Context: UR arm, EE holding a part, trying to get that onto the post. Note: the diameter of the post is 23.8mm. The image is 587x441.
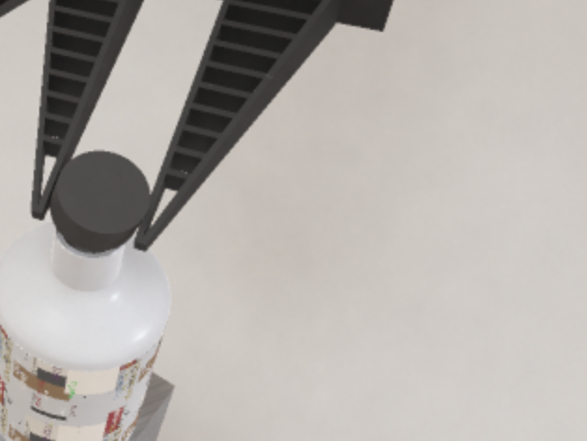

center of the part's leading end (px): (94, 210)
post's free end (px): (90, 229)
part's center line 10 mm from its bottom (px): (100, 197)
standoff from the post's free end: 0.94 cm
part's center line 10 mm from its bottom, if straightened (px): (97, 191)
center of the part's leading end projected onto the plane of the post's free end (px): (91, 227)
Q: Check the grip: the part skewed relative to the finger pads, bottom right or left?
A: left
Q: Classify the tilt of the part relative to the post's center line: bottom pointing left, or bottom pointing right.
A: left
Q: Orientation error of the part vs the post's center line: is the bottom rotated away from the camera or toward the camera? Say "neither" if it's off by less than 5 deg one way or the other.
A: away
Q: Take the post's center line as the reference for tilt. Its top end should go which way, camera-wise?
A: Away from the camera.
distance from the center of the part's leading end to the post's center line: 0.10 cm
